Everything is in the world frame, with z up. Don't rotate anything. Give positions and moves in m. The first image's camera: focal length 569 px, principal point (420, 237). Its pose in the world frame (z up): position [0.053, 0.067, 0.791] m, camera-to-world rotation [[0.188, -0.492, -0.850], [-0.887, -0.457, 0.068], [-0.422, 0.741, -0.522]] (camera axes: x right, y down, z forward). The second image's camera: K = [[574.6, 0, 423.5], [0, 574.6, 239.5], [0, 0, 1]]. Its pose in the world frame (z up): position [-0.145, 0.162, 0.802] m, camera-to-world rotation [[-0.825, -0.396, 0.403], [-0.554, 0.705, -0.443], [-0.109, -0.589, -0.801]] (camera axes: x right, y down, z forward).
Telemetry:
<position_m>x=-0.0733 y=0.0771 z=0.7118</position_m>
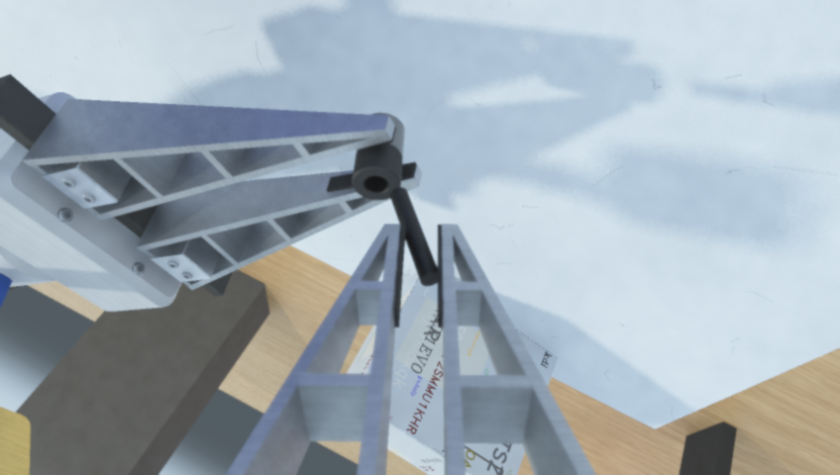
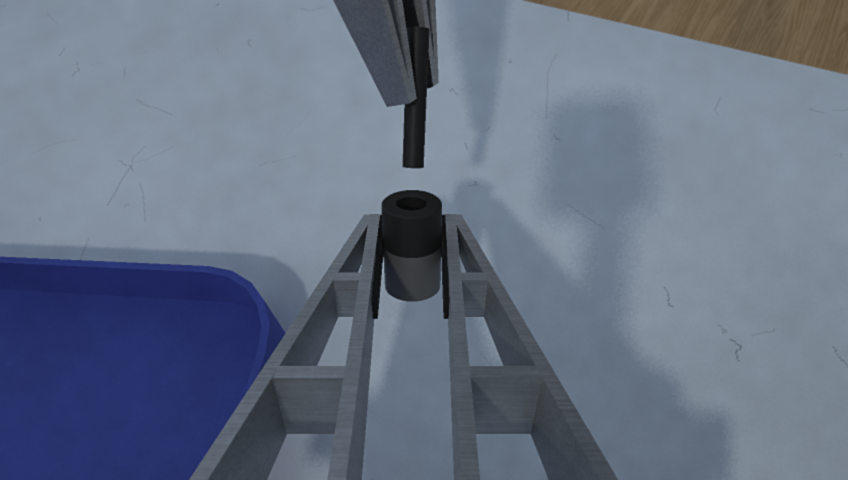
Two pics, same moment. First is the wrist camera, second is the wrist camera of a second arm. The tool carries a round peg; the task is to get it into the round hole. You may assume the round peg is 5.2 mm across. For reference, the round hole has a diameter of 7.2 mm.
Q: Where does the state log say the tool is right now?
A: x=-0.0733 y=0.0771 z=0.7118

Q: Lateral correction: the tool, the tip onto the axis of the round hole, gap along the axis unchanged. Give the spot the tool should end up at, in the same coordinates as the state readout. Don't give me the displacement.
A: x=-0.0772 y=0.0828 z=0.7147
